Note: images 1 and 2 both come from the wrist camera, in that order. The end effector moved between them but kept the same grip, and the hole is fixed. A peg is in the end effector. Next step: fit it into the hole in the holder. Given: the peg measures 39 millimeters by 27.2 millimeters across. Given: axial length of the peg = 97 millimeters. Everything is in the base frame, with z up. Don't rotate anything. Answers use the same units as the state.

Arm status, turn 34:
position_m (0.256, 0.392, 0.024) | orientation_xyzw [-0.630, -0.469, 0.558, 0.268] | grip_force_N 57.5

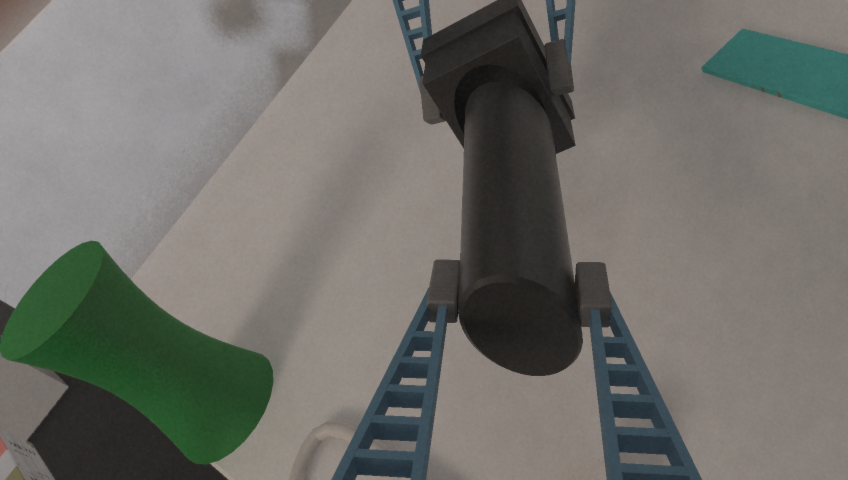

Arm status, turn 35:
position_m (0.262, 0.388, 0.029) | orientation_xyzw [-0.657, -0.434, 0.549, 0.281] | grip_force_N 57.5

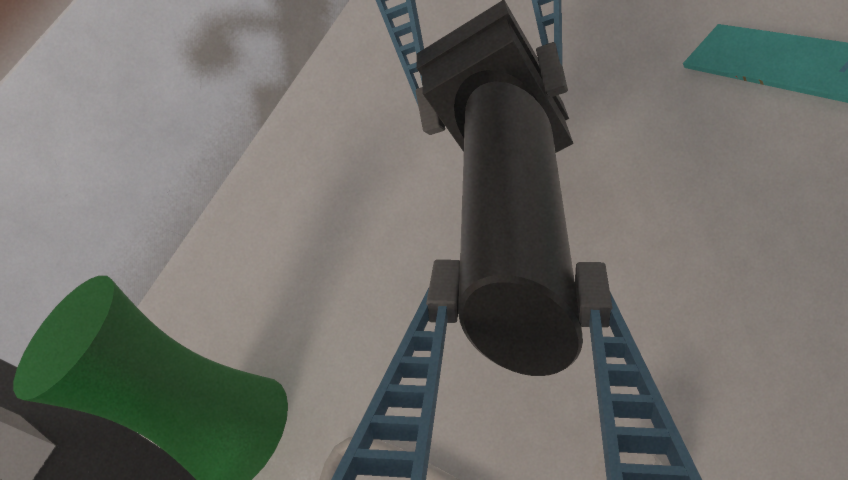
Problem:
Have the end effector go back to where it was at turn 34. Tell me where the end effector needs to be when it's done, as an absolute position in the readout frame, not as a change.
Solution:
(0.256, 0.392, 0.024)
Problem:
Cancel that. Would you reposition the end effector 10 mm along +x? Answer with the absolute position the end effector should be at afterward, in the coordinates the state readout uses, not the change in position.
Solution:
(0.272, 0.388, 0.029)
